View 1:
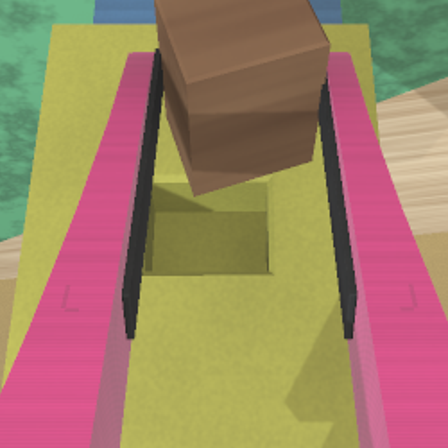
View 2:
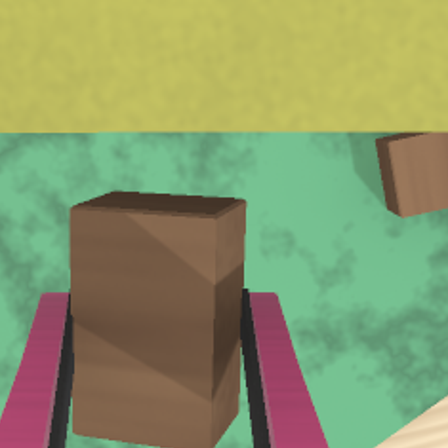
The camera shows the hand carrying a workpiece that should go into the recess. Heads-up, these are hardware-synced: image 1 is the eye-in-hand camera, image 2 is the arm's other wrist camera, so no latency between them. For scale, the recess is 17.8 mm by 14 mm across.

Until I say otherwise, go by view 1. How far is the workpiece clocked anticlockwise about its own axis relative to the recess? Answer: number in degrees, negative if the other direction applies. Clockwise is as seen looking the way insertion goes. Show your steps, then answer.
Across its leading end, its midline runs from (179, 157) to (294, 123)
Matched to the recess, that would run from (177, 140) to (298, 140)
So it's rolled about 19° anticlockwise
=> 19
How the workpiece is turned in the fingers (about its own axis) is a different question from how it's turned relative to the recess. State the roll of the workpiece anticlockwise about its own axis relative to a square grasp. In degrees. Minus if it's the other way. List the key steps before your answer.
Across its leading end, its midline runs from (179, 157) to (294, 123)
Square in the fingers, that would run from (177, 140) to (298, 140)
So it's rolled about 19° anticlockwise
=> 19
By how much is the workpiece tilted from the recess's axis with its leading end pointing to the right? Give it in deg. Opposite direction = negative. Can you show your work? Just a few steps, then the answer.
Leading end at (238, 140)
20 mm back along its center line: (239, 57)
If it were straight, that would be at (237, 61)
The difference has a component of 2.2 px to the right
At about 8.2 px/mm, that's 2.2 / 8.2 = 0.3 mm
Its tail end leans asin(0.3 / 20) = 1° that way, so its leading end points to the left
=> -1
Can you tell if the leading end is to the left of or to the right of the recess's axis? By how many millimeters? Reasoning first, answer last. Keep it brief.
Leading end at (238, 140), recess at (207, 223)
Gap along the axis ≈ 10.4 mm
Pushed straight in, it lands at (238, 173)
Its miss has a component of 32.7 px to the right
Scale that way ≈ 6.76 px/mm
Offset = 32.7 / 6.76 = 4.8 mm
=> 4.8 mm right
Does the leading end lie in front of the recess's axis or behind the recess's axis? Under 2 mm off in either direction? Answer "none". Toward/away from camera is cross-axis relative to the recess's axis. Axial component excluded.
behind
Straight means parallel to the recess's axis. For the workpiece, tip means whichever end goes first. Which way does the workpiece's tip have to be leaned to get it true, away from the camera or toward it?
Away
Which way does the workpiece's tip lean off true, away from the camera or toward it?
Toward
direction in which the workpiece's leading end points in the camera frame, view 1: [-0.01, 0.57, 0.82]
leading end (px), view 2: (160, 201)
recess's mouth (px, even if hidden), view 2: (203, 111)
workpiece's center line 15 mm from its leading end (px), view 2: (159, 326)
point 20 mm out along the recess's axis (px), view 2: (202, 297)
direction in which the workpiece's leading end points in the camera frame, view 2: [0.01, -0.96, -0.27]
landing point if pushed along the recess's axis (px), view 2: (160, 109)
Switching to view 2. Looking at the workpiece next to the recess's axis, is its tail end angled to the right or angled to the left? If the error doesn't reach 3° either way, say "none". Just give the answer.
none
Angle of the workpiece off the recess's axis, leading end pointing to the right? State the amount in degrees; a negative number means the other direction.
1
